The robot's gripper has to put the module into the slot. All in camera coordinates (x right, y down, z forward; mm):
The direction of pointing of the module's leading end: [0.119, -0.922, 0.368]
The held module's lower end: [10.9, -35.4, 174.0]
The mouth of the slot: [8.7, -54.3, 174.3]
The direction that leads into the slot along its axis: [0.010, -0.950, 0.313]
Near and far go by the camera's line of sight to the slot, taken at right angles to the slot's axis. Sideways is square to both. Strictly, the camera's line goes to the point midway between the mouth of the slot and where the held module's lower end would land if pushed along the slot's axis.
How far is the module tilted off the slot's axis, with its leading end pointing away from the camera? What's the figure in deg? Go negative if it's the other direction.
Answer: 4
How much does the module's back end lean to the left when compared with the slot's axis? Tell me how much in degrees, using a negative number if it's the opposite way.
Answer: 6
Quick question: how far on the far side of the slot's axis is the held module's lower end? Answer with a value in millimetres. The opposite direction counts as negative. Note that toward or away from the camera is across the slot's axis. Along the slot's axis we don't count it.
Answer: 5.8
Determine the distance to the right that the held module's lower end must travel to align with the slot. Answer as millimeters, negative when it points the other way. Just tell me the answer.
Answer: -2.1
